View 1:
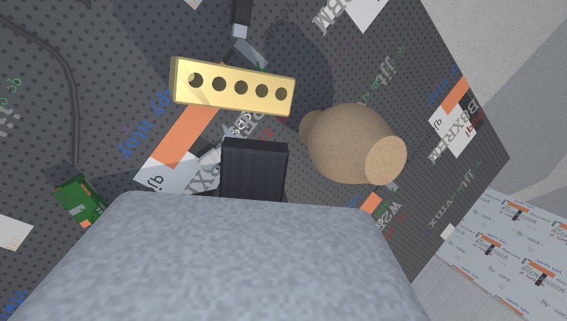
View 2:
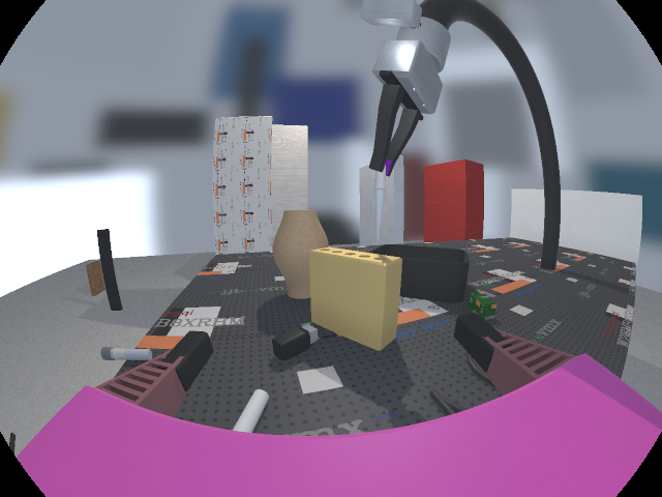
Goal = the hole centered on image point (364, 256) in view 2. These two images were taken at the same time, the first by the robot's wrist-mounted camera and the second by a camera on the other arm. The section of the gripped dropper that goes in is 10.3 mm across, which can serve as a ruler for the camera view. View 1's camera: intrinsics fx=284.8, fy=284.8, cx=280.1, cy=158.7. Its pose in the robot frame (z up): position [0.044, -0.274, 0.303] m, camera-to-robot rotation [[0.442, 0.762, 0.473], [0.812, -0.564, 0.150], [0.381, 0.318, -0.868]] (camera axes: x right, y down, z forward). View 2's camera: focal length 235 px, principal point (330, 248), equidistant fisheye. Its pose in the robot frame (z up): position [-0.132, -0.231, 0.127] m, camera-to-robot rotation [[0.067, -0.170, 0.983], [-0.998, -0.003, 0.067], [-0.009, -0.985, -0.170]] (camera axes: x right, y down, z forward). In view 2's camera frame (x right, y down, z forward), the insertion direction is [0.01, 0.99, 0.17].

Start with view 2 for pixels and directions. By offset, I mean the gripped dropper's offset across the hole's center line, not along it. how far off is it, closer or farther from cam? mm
farther, 27.0 mm
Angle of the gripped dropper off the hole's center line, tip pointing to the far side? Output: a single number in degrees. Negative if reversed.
-5.7
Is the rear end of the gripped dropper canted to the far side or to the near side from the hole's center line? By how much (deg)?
far side, 5.7°
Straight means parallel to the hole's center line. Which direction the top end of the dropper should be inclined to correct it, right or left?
It should be inclined to the left.
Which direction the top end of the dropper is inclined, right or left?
It is inclined to the right.
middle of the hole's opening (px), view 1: (219, 84)
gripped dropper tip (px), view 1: (223, 125)
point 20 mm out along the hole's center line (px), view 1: (224, 86)
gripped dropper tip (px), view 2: (377, 243)
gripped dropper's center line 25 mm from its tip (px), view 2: (378, 219)
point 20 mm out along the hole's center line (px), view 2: (364, 234)
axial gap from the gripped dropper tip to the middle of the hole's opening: 8.3 mm
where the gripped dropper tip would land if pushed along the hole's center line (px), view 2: (376, 251)
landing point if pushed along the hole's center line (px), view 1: (221, 123)
